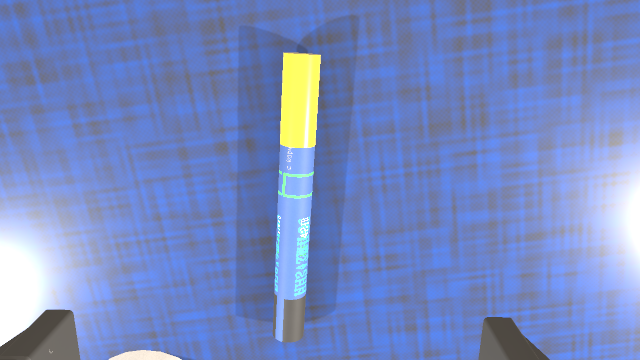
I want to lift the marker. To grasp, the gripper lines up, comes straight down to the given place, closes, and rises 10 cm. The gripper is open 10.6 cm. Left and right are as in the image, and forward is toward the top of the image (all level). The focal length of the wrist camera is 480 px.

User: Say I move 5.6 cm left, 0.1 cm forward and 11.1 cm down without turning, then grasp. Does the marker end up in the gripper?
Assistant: No.

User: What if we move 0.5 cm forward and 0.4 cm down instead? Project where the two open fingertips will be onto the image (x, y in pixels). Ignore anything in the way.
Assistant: (82, 310) and (477, 317)

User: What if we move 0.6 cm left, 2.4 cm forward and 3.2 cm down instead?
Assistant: (98, 209) and (436, 215)

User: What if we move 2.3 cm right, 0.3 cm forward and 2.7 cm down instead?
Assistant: (189, 277) and (525, 283)

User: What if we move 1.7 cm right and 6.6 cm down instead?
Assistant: (203, 235) and (471, 240)
